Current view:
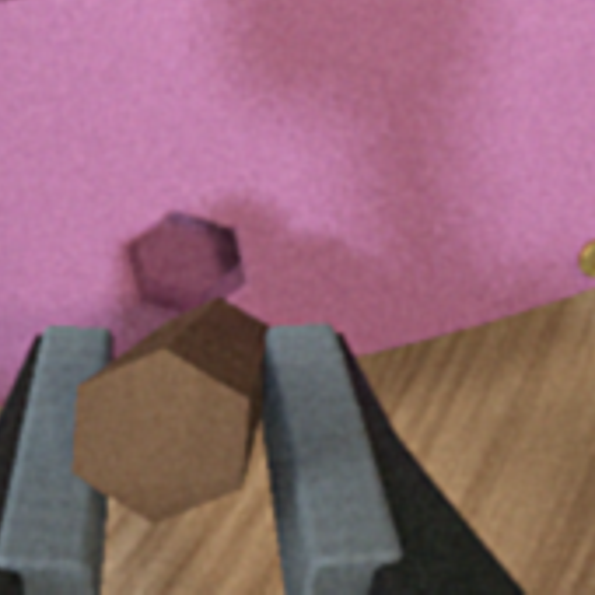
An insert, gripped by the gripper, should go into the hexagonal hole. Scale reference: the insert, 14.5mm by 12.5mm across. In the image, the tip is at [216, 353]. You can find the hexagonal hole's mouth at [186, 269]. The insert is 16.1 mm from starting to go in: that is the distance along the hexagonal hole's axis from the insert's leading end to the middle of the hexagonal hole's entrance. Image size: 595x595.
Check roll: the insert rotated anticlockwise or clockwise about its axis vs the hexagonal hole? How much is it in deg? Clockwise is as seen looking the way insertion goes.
clockwise, 12°
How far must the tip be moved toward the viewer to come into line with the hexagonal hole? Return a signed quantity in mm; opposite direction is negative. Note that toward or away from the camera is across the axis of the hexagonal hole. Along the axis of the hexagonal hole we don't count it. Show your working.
Tip at [216, 353], hexagonal hole at [186, 269]
Gap along the axis ≈ 16.1 mm
Pushed straight in, it lands at [218, 295]
Its miss has a component of 24.3 px away from the viewer
Scale that way ≈ 6.43 px/mm
Offset = 24.3 / 6.43 = 3.8 mm
So: 3.8
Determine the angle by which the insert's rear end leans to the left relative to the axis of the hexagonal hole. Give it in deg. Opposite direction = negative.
6
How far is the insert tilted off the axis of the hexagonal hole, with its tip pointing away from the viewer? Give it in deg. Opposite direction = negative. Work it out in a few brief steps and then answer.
Tip at [216, 353]
30 mm back along its center line: [180, 407]
If it were straight, that would be at [211, 512]
The difference has a component of 89.6 px toward the viewer
At about 8.41 px/mm, that's 89.6 / 8.41 = 10.7 mm
Its rear end leans asin(10.7 / 30) = 21° that way, so its tip points away from the viewer
So: 21
